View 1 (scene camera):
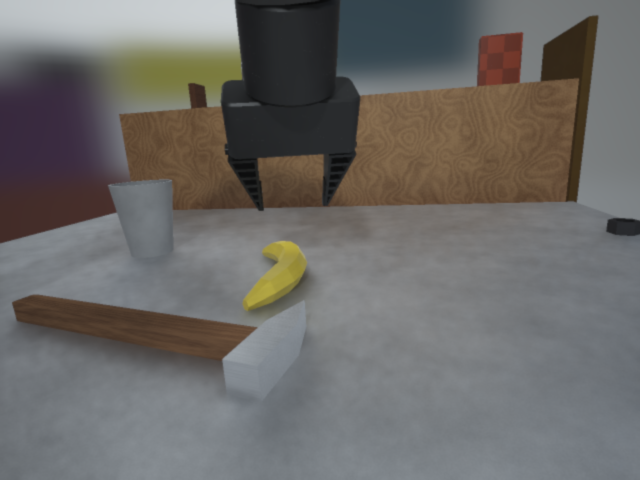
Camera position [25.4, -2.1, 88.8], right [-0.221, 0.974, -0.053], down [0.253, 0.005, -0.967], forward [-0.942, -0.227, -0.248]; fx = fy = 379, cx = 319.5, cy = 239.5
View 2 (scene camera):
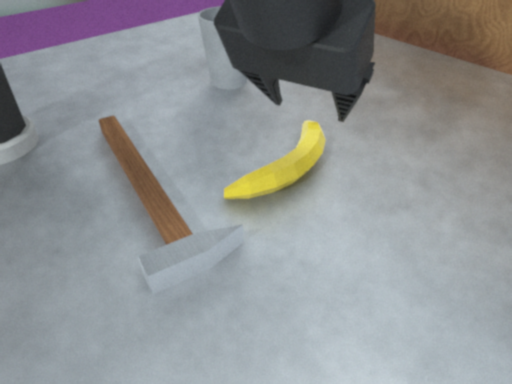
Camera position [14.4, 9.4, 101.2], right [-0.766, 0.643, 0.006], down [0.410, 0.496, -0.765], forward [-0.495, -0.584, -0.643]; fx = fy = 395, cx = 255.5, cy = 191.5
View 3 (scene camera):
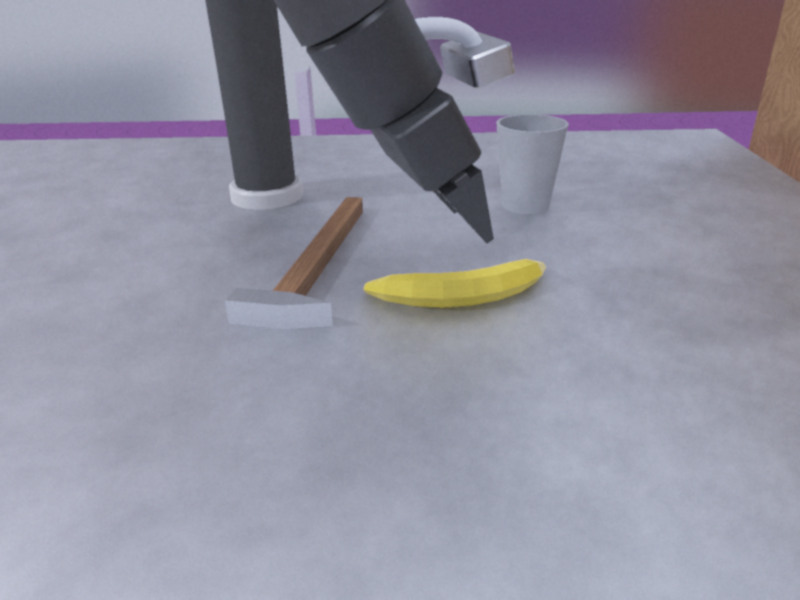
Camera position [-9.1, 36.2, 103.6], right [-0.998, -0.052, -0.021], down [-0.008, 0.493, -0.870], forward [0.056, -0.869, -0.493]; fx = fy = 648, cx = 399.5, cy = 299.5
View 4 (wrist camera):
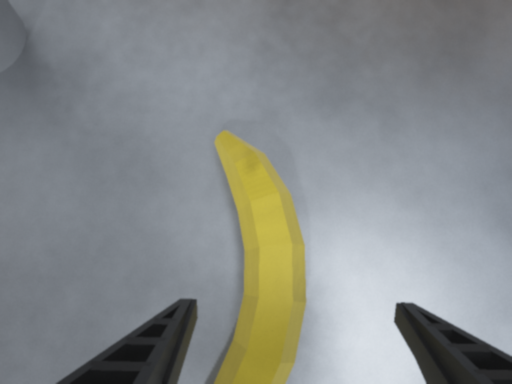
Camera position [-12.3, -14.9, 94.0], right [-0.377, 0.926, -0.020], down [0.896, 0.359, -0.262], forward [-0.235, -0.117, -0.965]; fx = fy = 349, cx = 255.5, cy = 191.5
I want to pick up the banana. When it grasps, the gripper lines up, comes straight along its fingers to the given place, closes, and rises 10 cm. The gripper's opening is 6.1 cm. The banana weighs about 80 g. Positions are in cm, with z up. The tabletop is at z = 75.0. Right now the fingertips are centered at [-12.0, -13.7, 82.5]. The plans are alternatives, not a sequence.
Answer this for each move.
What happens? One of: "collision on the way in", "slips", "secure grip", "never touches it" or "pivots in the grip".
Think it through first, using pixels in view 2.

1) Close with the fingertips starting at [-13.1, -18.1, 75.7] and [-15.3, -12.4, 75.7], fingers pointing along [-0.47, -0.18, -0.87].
Open fingertips: [284, 146] and [333, 161]
Their height above the table: 0.7 cm
Way in: clear.
The fingers overlap it by 2.4 cm from their tips.
Width at the pads: 3.0 cm
Once gripped, the pads press on it about 5° from head-on.
Weight: about 80 g
Center of mass: [293, 158]
The pads can hold that.
Answer: secure grip

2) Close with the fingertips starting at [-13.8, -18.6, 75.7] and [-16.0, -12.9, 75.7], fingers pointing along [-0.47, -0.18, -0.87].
Open fingertips: [284, 142] and [333, 156]
Their height above the table: 0.7 cm
Way in: clear.
The fingers overlap it by 2.4 cm from their tips.
Width at the pads: 3.1 cm
Once gripped, the pads press on it about 5° from head-on.
Weight: about 80 g
Center of mass: [293, 158]
The pads can hold that.
Answer: secure grip

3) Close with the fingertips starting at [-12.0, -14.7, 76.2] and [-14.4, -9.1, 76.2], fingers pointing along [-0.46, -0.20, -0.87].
Open fingertips: [297, 158] and [352, 174]
Their height above the table: 1.2 cm
Way in: a finger hits the banana at [290, 152].
Answer: collision on the way in

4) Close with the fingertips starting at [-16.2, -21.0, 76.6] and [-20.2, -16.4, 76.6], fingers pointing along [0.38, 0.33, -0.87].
Open fingertips: [286, 121] and [336, 125]
Their height above the table: 1.6 cm
Way in: clear.
The fingers overlap it by 0.2 cm from their tips.
They meet a corner or a slope.
That's too steep for friction to hold.
Answer: slips

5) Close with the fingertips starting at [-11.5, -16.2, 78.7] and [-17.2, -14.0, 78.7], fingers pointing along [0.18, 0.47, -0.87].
Open fingertips: [286, 135] and [337, 125]
Their height above the table: 3.7 cm
Way in: clear.
Between the pads: nothing. They close 1.1 cm short of it.
Answer: never touches it

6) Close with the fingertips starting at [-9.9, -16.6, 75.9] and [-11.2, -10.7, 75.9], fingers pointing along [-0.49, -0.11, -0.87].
Open fingertips: [271, 160] and [319, 181]
Their height above the table: 0.9 cm
Way in: clear.
The fingers overlap it by 2.1 cm from their tips.
Width at the pads: 2.9 cm
Once gripped, the pads press on it head-on.
Weight: about 80 g
Center of mass: [293, 158]
The pads can hold that.
Answer: secure grip
